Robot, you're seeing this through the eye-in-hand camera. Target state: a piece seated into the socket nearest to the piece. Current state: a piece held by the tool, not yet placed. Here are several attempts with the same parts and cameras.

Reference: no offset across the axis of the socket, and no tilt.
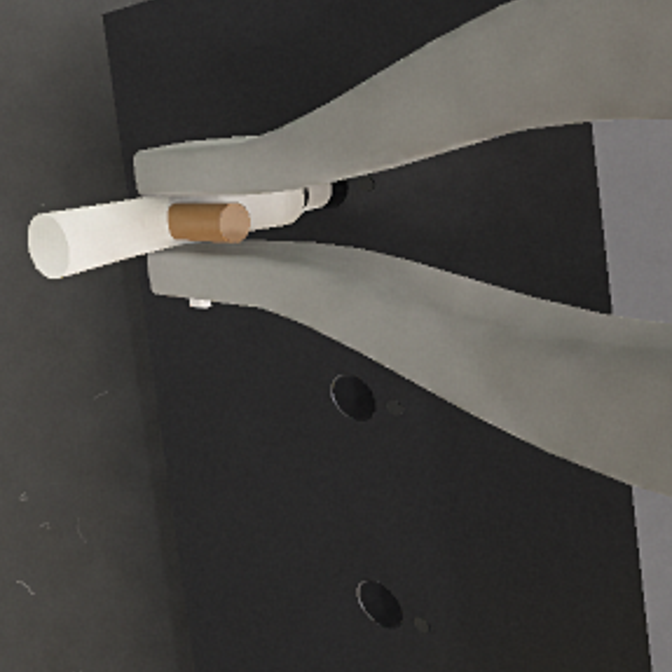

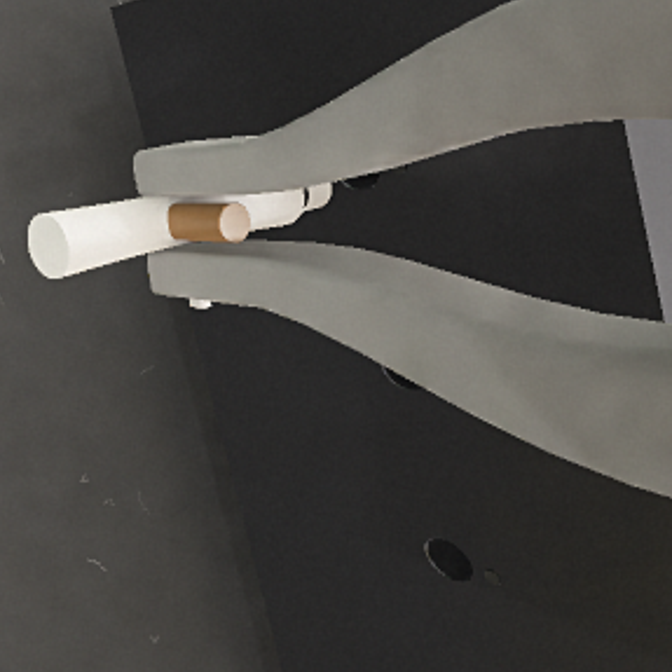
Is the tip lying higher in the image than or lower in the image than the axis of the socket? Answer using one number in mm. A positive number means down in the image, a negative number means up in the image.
0

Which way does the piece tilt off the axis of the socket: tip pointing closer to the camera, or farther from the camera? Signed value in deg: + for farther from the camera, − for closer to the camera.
3

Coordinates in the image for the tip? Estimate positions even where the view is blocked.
(313, 187)

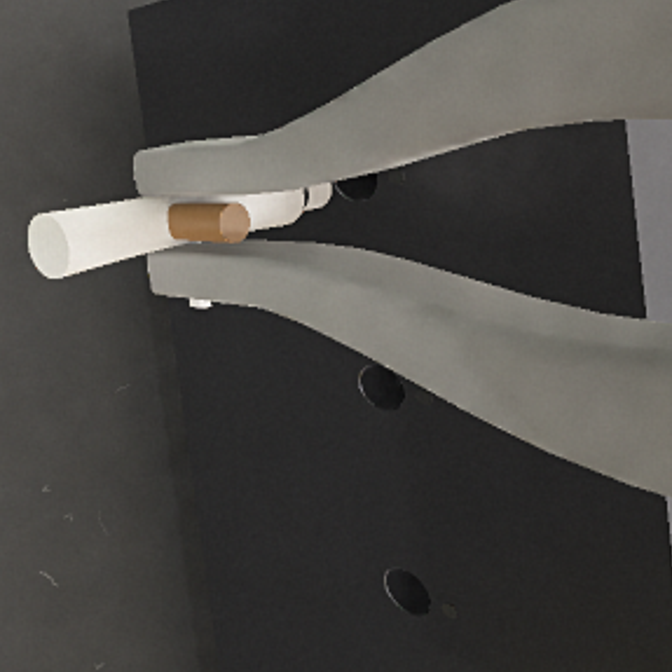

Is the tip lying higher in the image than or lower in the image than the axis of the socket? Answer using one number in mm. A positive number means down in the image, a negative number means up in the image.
0

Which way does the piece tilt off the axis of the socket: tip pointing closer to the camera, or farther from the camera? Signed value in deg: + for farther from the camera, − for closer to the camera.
0

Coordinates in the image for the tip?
(313, 187)

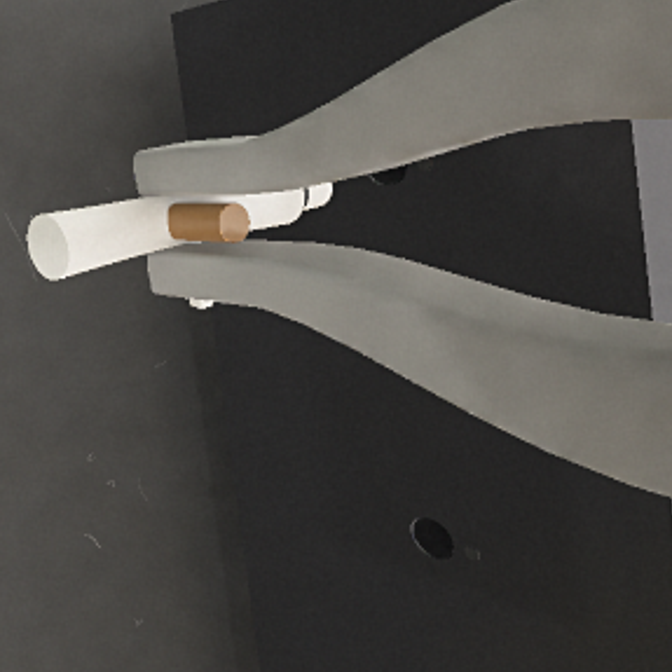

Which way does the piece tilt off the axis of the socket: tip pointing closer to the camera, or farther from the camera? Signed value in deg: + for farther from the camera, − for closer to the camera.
0

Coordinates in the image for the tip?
(314, 186)

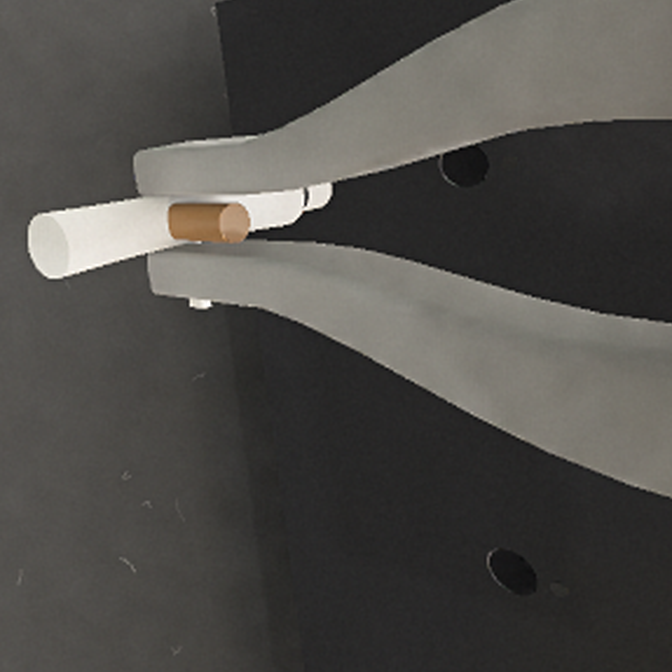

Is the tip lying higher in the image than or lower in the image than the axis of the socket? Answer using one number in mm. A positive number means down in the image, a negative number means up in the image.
-1

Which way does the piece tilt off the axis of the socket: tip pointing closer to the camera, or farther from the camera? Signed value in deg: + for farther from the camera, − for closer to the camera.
0

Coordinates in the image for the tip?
(313, 187)

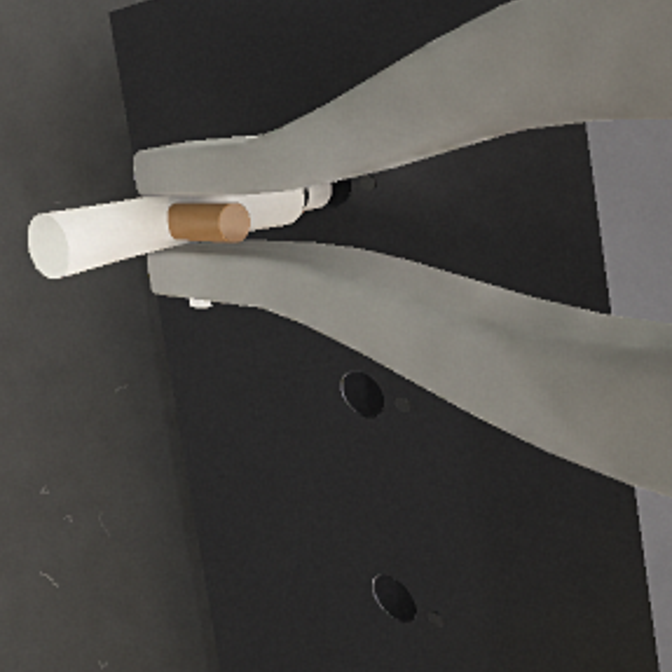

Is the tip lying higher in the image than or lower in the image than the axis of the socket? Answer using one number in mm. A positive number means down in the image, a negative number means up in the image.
0

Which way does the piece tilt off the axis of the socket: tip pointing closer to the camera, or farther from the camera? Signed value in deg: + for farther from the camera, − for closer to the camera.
3

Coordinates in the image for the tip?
(313, 187)

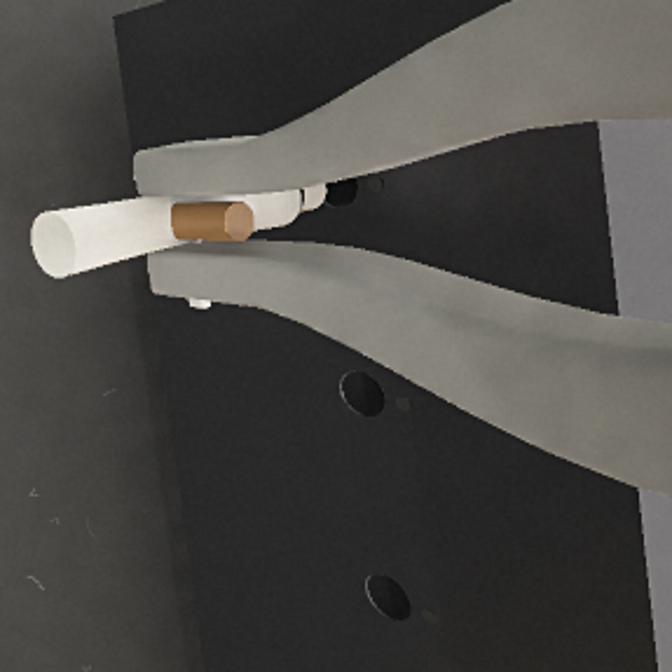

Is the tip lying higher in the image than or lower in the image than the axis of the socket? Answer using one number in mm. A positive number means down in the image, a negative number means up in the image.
0

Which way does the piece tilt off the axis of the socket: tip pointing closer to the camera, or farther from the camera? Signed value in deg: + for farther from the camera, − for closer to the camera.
3

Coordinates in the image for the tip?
(308, 189)

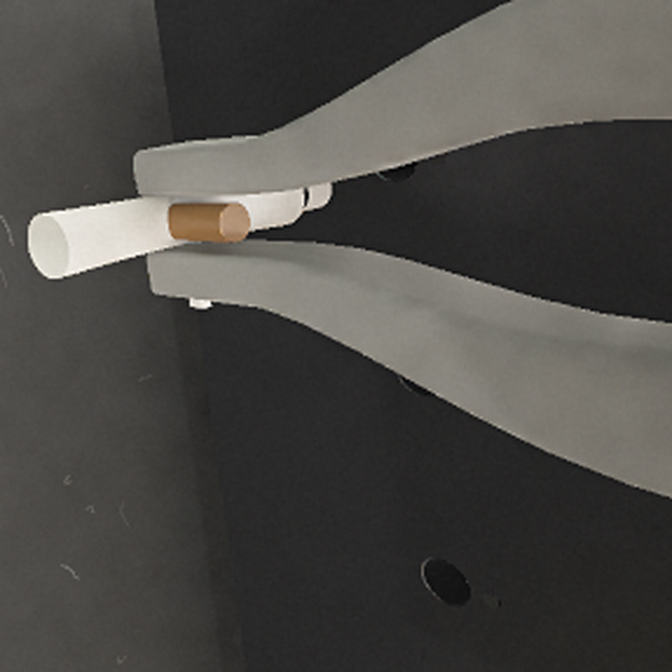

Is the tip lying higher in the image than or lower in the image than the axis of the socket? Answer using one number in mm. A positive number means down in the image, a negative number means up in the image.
2

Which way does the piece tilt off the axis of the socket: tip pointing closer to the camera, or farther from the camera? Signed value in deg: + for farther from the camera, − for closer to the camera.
0

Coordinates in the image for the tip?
(313, 187)
